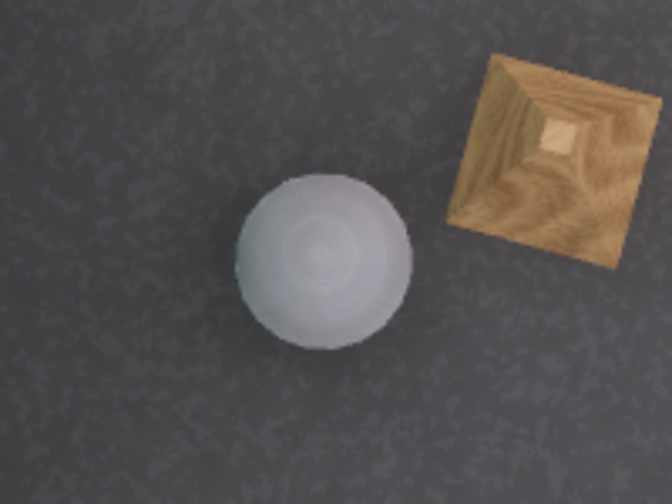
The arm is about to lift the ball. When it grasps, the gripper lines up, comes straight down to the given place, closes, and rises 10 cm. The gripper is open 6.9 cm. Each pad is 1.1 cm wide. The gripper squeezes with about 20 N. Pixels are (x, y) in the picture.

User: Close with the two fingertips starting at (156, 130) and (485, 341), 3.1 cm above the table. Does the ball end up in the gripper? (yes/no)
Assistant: no
